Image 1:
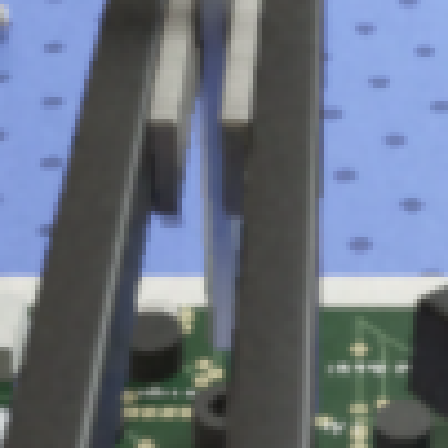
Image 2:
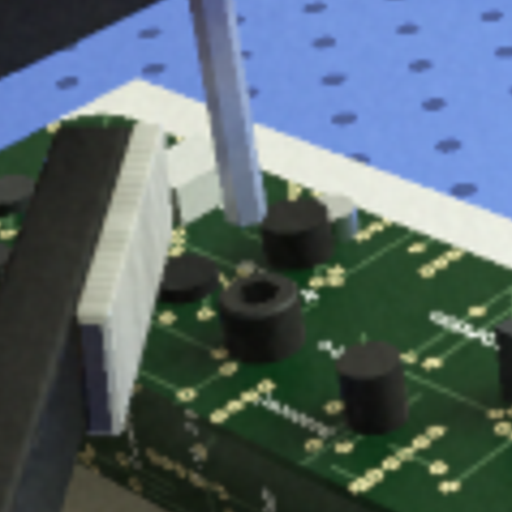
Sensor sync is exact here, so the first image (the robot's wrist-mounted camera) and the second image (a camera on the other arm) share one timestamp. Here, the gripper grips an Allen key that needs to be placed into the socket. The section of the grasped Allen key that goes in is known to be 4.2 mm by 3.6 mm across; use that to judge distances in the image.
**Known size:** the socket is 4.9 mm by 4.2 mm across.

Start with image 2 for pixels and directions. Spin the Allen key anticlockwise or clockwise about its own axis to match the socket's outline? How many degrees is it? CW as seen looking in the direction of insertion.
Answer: Unclear from this view: probably between 7° clockwise and 25° anticlockwise. I'd look again from closer, or from another side.
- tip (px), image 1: x=226, y=341
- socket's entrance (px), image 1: x=228, y=405
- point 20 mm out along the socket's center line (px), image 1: x=222, y=257
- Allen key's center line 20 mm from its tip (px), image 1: x=220, y=186
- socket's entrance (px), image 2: x=257, y=292
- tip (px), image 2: x=246, y=218
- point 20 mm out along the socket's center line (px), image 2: x=228, y=120
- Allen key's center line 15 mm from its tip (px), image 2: x=225, y=85
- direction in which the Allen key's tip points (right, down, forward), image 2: [0.08, 0.87, 0.49]
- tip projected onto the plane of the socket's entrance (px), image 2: x=259, y=292
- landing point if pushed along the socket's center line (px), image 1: x=229, y=403
